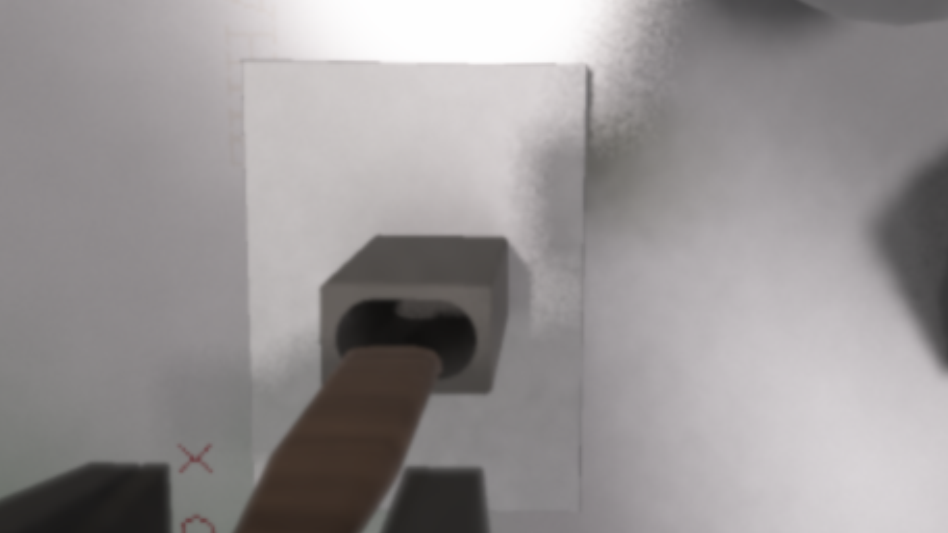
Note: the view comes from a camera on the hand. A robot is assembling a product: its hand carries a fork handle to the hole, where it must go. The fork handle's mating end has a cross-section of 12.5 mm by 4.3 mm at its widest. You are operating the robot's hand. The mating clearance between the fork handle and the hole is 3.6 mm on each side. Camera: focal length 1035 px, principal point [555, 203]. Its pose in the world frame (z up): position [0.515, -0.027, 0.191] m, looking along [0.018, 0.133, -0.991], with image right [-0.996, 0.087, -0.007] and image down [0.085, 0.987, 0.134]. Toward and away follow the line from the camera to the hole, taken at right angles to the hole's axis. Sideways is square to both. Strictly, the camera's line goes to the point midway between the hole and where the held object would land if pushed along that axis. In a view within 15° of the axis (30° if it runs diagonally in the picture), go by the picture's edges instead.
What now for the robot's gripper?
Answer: It's lined up and straight, so push it straight in.
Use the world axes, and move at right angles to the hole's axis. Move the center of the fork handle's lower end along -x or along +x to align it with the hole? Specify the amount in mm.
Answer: 0 mm
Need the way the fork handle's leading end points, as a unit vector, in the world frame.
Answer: [0.00, 0.00, -1.00]
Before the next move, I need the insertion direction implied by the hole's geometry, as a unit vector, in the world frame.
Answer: [0.00, 0.00, -1.00]
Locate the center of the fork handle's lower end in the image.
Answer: [396, 356]
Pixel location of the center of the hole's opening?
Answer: [406, 339]
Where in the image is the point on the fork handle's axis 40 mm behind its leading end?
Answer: [328, 477]
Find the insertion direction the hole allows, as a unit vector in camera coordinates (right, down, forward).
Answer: [0.01, -0.13, 0.99]
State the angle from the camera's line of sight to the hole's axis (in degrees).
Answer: 17°
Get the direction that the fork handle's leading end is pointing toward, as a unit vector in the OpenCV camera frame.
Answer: [0.01, -0.13, 0.99]
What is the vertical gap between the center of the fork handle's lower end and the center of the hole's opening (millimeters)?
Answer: 8 mm
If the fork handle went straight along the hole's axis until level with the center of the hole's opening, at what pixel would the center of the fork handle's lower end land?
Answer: [406, 339]
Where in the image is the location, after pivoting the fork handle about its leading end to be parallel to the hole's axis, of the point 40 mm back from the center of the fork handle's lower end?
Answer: [328, 477]
